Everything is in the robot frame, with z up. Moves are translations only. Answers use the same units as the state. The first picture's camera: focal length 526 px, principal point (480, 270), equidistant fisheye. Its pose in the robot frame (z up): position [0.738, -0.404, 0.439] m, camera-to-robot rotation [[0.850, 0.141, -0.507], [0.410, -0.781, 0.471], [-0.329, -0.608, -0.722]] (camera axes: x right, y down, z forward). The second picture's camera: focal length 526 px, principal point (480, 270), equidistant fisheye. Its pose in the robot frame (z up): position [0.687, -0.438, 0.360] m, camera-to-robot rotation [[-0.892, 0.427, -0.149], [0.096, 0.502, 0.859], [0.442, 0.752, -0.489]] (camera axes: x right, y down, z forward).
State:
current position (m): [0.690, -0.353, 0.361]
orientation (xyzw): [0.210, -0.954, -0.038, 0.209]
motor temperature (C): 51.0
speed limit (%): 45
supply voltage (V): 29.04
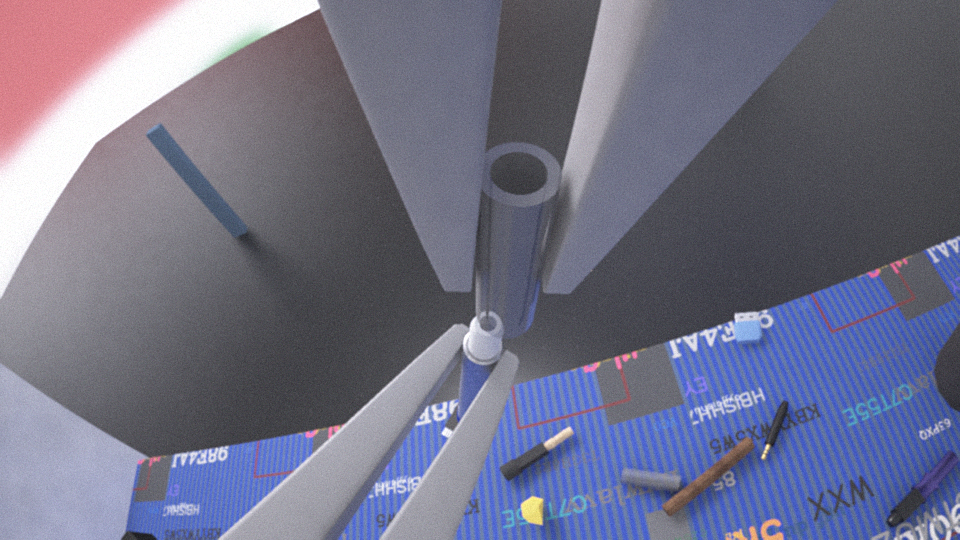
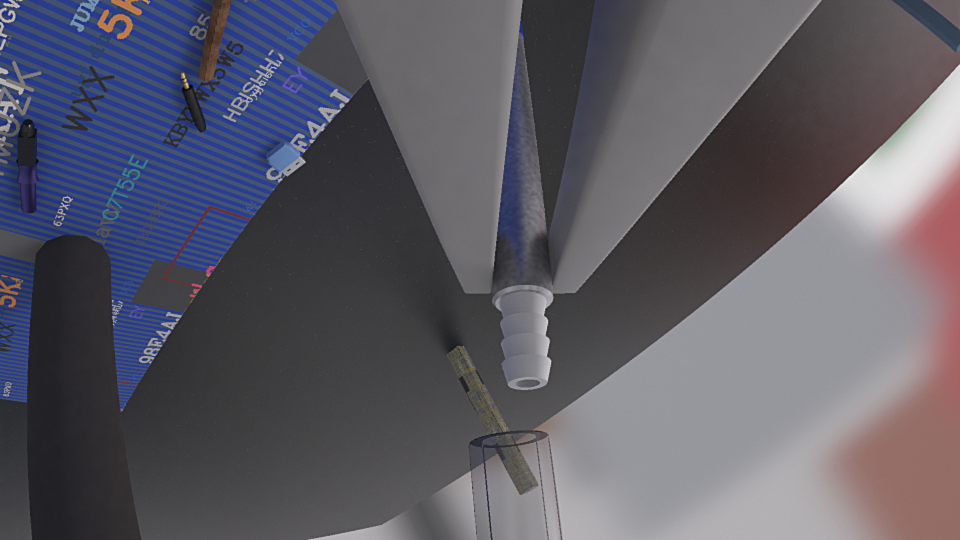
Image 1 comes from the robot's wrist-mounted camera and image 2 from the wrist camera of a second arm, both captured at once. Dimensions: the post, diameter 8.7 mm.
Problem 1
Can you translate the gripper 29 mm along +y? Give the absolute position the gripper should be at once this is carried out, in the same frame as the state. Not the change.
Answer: [0.690, -0.324, 0.361]

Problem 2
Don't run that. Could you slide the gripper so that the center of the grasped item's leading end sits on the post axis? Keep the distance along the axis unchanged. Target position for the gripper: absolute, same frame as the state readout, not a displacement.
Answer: [0.687, -0.353, 0.363]
